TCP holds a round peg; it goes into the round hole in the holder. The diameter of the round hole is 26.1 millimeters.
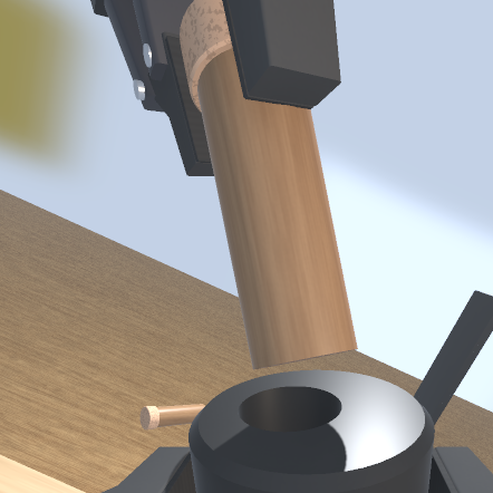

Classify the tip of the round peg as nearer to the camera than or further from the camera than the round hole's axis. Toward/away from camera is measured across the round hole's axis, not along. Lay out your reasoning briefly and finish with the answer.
Tip at [306, 359], round hole at [290, 405]
Gap along the axis ≈ 13.6 mm
Pushed straight in, it lands at [307, 411]
Its miss has a component of 6.3 px nearer to the camera
Scale that way ≈ 1.77 px/mm
Offset = 6.3 / 1.77 = 3.6 mm
Final answer: nearer

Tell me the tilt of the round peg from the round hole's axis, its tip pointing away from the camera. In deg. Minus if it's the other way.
-19

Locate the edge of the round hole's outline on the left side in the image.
[238, 408]

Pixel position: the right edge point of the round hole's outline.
[341, 403]

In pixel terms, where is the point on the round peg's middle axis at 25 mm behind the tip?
[285, 254]

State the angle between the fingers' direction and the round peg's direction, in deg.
11°
